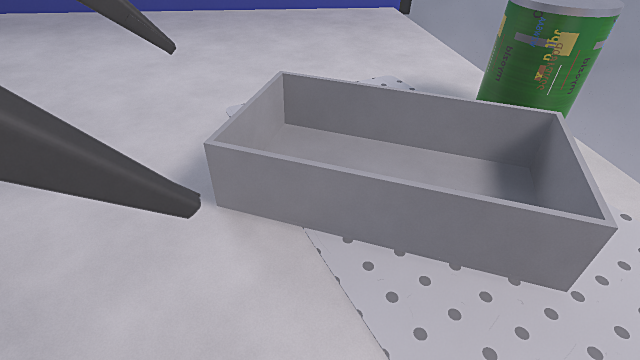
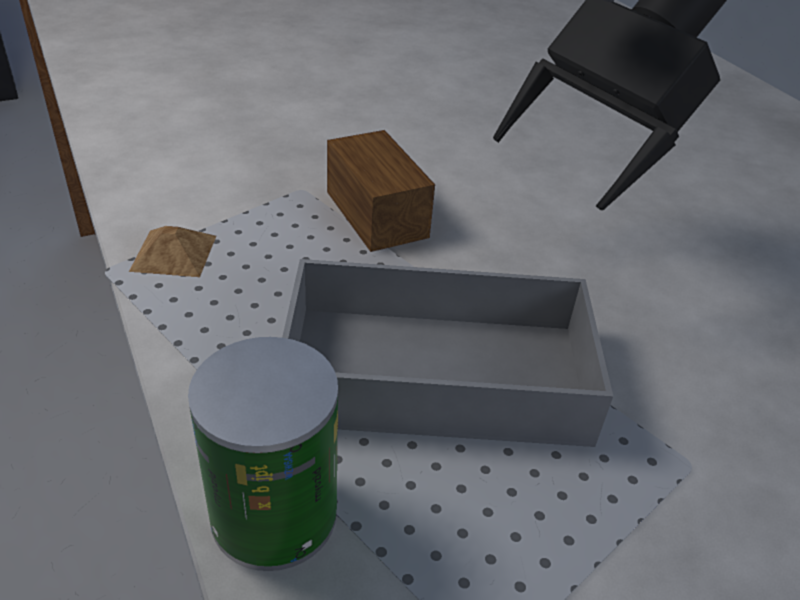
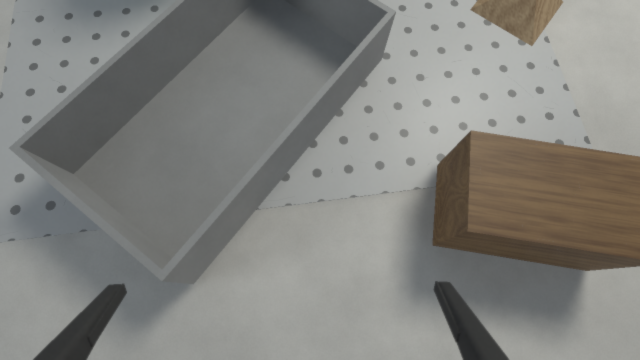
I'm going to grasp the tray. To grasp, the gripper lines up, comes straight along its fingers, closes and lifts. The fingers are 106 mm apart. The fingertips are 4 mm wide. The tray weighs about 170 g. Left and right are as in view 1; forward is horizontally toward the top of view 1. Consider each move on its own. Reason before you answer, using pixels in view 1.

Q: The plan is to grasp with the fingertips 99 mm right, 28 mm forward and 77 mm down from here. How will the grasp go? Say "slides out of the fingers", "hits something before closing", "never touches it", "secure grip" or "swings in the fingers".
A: Open fingertips: (366, 159) and (473, 292)
Their height above the table: 29 mm
Way in: clear.
The fingers overlap it by 32 mm from their tips.
Width at the pads: 25 mm
Once gripped, the pads press on it about 20° from head-on.
Weight: about 170 g
Center of mass: (391, 167)
That's more twist than the pads can resist.
Answer: swings in the fingers

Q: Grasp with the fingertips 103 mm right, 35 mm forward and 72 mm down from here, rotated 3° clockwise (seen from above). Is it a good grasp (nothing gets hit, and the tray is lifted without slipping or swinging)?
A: Open fingertips: (376, 147) and (474, 274)
Their height above the table: 34 mm
Way in: clear.
The fingers overlap it by 25 mm from their tips.
Width at the pads: 19 mm
Once gripped, the pads press on it about 20° from head-on.
Weight: about 170 g
Center of mass: (391, 167)
That's more twist than the pads can resist.
Answer: No.

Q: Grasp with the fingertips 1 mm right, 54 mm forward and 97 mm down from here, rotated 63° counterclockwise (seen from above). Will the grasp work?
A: Open fingertips: (162, 195) and (325, 211)
Their height above the table: 10 mm
Way in: a finger hits the tray at (330, 208).
Answer: No

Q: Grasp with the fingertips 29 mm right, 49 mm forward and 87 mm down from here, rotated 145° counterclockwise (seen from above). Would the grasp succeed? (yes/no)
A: Open fingertips: (251, 266) and (308, 151)
Their height above the table: 19 mm
Way in: clear.
The fingers overlap it by 45 mm from their tips.
Width at the pads: 4 mm
Once gripped, the pads press on it head-on.
Weight: about 170 g
Center of mass: (391, 167)
The pads can hold that.
Answer: yes

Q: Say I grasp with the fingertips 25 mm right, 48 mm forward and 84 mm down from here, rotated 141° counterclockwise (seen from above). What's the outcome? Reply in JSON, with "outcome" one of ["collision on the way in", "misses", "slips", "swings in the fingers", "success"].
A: Open fingertips: (234, 262) and (308, 149)
Their height above the table: 22 mm
Way in: clear.
The fingers overlap it by 42 mm from their tips.
Width at the pads: 4 mm
Once gripped, the pads press on it head-on.
Weight: about 170 g
Center of mass: (391, 167)
The pads can hold that.
Answer: {"outcome": "success"}
